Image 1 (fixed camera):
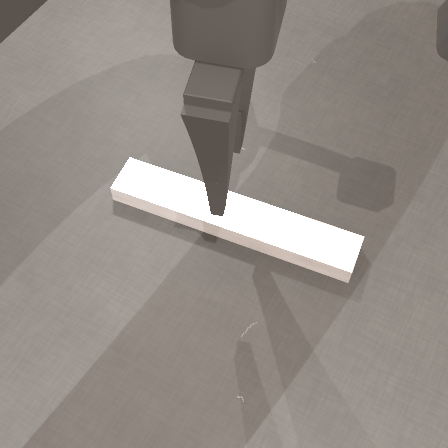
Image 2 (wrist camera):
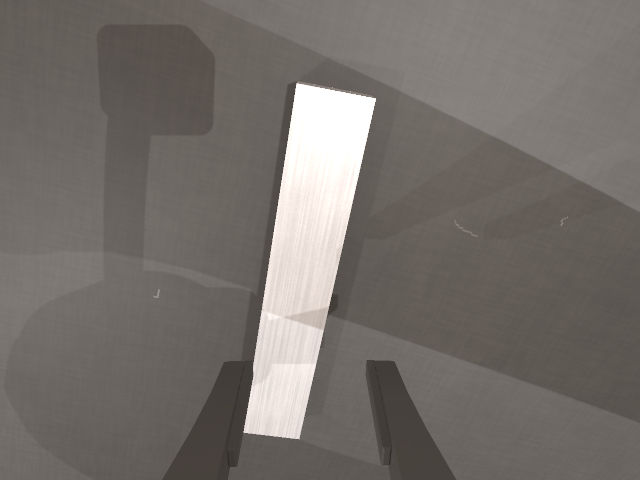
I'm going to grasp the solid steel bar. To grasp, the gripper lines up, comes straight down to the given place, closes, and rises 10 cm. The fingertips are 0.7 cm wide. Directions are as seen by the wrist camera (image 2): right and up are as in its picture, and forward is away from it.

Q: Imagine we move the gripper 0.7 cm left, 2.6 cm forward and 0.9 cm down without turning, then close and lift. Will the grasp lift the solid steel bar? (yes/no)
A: no

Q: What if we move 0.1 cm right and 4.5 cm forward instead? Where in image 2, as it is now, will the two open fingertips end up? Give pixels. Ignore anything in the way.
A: (271, 336) and (356, 336)

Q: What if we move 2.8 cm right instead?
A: (340, 367) and (452, 366)

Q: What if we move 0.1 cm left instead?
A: (250, 367) and (363, 366)
